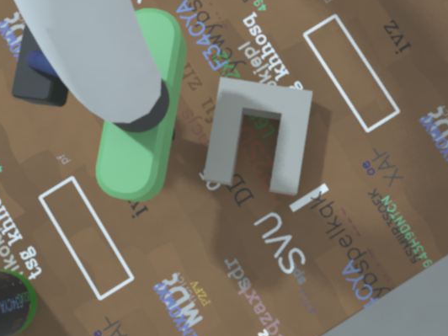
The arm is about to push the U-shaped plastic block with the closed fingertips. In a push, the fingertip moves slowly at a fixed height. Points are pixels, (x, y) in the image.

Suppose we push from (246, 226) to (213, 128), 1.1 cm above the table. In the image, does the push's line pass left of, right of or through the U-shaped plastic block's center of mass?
Left of it

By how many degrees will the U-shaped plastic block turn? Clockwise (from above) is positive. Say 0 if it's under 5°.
36
